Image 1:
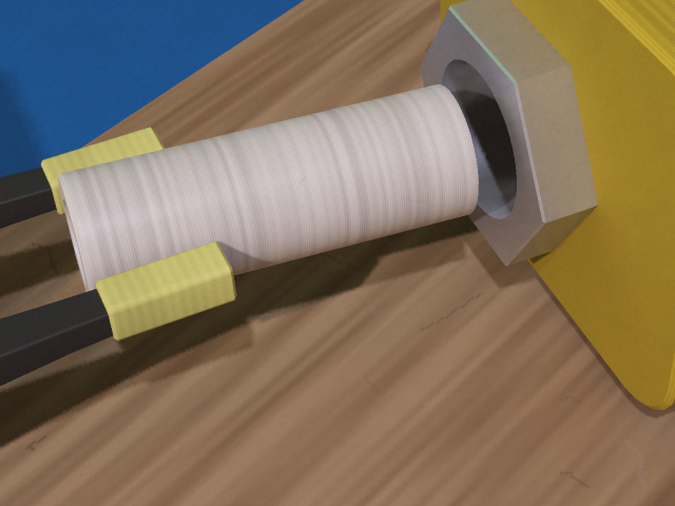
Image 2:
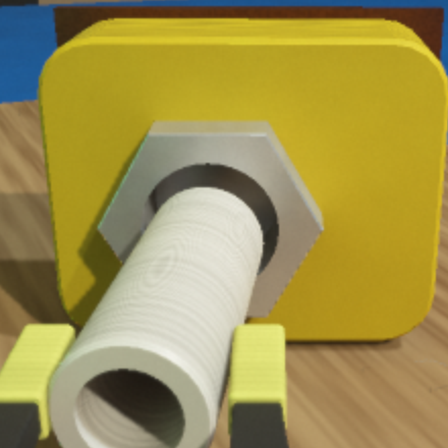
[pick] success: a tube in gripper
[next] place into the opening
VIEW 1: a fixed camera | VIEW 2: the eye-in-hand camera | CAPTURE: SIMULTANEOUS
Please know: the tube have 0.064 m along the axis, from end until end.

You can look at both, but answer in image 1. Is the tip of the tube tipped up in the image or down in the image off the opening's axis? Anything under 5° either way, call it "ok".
ok
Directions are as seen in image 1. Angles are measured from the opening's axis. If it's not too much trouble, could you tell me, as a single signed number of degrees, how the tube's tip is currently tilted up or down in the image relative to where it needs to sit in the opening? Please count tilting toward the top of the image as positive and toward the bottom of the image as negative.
-3°
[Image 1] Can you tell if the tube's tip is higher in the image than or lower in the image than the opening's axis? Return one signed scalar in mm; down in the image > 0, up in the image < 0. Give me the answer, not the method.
0.3
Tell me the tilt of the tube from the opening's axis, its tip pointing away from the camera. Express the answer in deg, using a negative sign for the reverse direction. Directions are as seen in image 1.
-2
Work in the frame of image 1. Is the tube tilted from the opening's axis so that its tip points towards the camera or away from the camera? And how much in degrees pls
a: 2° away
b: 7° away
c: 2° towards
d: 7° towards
c
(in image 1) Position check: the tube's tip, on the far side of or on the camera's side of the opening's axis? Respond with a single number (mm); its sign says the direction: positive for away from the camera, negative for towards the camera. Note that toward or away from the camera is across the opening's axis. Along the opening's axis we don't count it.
0.7
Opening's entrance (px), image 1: (477, 139)
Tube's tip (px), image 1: (452, 150)
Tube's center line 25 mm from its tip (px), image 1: (310, 185)
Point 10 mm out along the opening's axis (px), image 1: (423, 156)
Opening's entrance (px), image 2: (209, 229)
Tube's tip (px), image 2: (206, 241)
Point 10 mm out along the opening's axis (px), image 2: (205, 248)
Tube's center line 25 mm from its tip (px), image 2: (183, 293)
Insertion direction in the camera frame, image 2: [0.02, -0.40, 0.92]
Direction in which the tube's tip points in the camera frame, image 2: [0.09, -0.38, 0.92]
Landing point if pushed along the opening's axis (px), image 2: (208, 233)
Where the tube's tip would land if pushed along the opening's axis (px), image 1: (476, 142)
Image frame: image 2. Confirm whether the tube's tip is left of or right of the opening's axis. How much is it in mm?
0.1 mm left
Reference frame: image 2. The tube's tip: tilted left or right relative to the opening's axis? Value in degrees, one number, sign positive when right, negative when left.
4
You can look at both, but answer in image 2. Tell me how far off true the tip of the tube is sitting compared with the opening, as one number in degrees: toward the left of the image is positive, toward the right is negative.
-4°
